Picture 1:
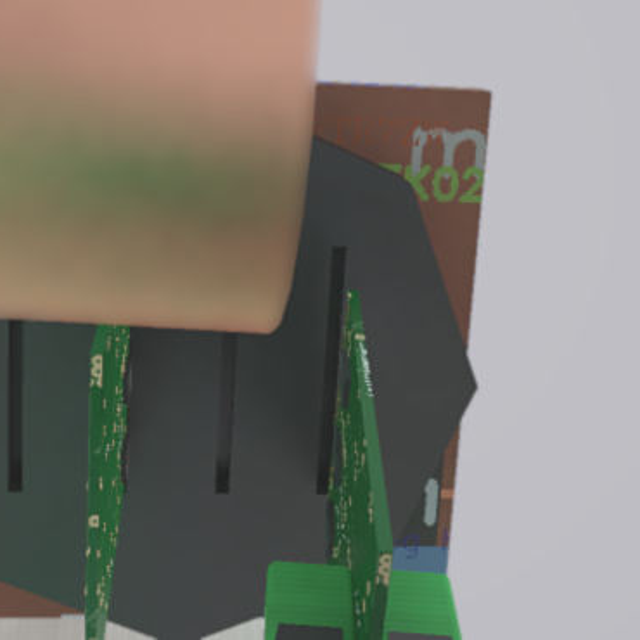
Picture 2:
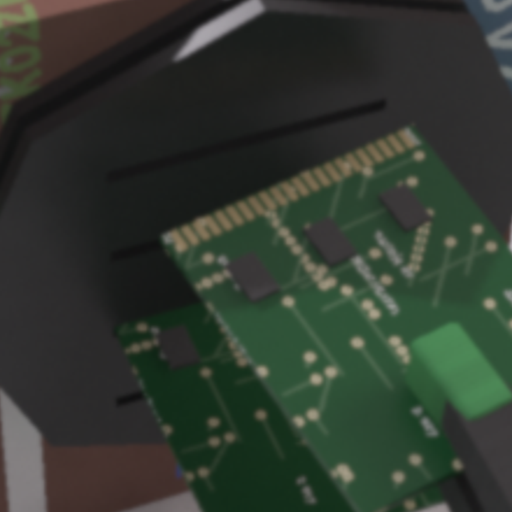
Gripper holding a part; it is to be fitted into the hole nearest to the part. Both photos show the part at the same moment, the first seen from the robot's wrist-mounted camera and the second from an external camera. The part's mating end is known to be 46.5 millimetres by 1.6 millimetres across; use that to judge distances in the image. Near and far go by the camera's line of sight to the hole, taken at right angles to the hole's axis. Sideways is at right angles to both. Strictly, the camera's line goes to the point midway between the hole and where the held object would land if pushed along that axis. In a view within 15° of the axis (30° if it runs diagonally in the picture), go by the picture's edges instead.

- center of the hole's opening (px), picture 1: (330, 373)
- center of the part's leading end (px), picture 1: (340, 411)
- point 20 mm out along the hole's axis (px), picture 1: (350, 422)
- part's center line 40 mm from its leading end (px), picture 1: (354, 593)
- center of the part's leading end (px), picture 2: (288, 181)
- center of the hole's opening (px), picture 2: (249, 140)
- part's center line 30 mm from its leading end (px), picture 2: (392, 318)
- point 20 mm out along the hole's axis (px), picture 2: (296, 227)
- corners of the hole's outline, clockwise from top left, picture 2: (107, 172), (386, 98), (385, 109), (107, 183)
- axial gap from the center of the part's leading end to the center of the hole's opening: 1.08 cm
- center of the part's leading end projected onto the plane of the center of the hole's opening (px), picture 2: (263, 135)
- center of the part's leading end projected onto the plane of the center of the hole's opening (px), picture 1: (331, 386)
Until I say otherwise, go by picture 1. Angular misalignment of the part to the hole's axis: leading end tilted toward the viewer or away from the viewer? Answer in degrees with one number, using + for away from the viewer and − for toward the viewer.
-7
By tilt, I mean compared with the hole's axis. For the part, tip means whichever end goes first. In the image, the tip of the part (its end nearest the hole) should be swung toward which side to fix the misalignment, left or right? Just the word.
left
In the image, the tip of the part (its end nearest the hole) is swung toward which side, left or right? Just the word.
right
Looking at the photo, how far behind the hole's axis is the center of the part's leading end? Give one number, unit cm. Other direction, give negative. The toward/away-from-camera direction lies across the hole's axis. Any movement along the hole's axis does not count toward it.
0.23
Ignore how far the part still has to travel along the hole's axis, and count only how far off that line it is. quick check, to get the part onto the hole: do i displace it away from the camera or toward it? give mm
toward the camera, 2.3 mm
